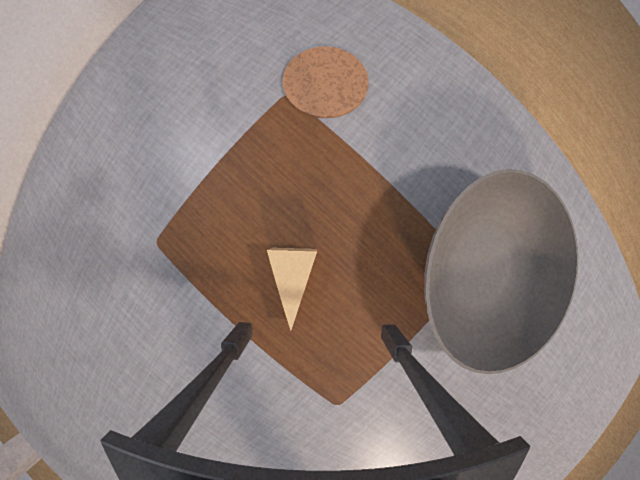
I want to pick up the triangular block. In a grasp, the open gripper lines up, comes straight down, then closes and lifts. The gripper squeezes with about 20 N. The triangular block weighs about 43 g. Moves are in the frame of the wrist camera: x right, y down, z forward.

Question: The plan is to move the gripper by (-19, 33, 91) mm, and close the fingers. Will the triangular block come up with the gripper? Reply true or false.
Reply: false

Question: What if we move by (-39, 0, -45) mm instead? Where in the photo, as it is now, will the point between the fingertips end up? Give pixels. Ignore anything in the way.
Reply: (232, 359)

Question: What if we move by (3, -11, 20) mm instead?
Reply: (322, 306)
